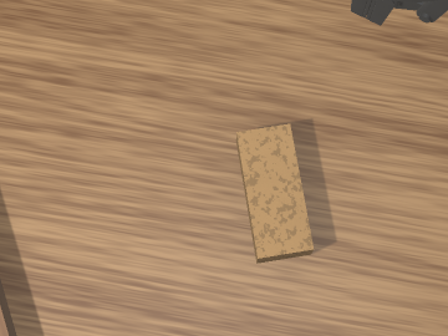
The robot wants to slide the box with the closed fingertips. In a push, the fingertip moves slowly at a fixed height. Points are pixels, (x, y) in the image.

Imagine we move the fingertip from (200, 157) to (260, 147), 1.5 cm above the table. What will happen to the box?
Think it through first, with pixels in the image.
In the image, it goes mostly right.
The center of mass is at (273, 193).
The push's line passes above the center of mass.
Pushing right, above the center of mass, turns it clockwise.
Answer: It slides, and turns clockwise by about 25° (seen from above).
